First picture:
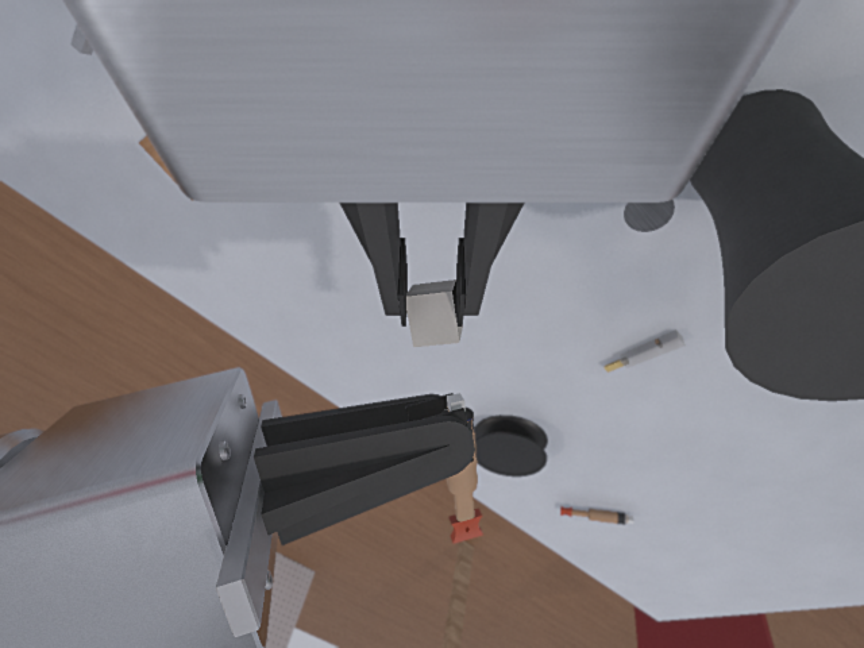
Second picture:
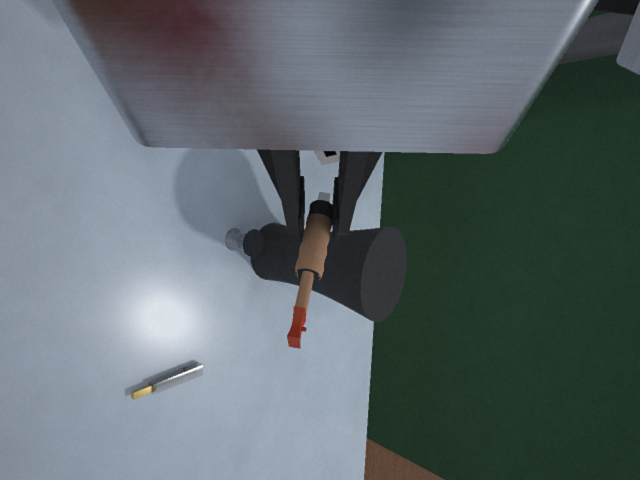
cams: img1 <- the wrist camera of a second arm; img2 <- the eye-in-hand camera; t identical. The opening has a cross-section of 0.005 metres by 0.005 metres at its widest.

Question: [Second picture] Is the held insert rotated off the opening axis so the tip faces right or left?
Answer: Right
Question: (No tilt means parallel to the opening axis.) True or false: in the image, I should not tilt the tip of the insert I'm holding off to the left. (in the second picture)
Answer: False
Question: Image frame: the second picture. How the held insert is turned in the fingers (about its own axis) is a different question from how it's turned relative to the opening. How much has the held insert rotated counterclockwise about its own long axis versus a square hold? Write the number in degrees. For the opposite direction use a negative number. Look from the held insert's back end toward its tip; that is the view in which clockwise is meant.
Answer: 0
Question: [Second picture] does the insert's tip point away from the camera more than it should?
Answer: yes
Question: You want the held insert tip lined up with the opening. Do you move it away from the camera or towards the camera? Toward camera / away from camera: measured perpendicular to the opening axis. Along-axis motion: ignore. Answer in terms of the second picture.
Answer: Towards
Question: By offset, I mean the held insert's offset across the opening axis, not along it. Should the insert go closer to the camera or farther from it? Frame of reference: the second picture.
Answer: Closer
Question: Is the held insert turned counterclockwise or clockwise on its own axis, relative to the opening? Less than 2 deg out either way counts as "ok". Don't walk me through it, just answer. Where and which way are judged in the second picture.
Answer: Clockwise
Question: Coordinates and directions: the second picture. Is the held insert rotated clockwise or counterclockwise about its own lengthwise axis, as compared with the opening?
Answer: Clockwise
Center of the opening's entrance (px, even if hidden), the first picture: (438, 337)
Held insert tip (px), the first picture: (455, 397)
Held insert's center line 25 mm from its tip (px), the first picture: (460, 457)
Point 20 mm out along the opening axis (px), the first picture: (447, 394)
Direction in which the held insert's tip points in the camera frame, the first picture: [-0.09, -0.90, -0.42]
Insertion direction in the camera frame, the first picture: [-0.15, -0.94, -0.31]
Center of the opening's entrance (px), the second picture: (329, 151)
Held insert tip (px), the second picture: (324, 195)
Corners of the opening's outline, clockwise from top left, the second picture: (322, 149), (333, 146), (336, 154), (326, 156)
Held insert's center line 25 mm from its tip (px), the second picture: (314, 245)
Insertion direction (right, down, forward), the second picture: [0.05, -0.86, 0.50]
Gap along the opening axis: 22.6 mm
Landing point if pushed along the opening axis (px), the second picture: (326, 156)
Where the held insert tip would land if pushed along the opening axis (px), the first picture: (445, 334)
